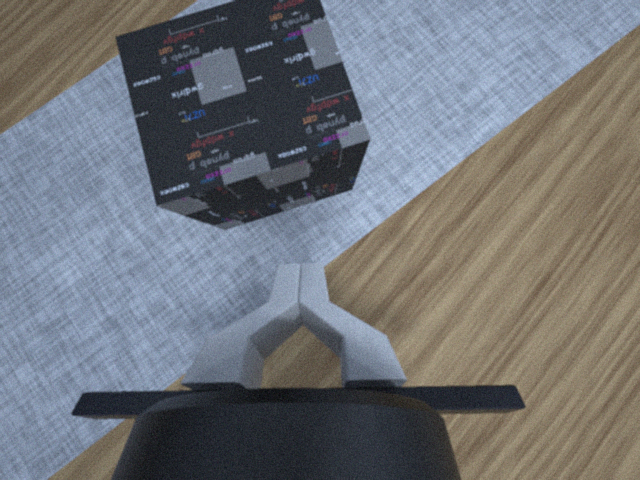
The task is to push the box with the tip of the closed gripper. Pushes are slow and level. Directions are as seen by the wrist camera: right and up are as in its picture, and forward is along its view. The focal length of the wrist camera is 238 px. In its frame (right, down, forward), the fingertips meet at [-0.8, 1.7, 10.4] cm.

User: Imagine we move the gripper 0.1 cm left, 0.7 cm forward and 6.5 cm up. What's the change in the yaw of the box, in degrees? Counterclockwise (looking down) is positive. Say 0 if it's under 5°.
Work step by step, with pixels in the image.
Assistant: The push goes from [302, 278] to [300, 138].
In the image, it goes mostly up.
The center of mass is at [259, 129]. Projected to the push's height, it's at [246, 103].
The push's line passes right of the center of mass.
Pushing up, right of the center of mass, turns it counterclockwise.
Answer: 13
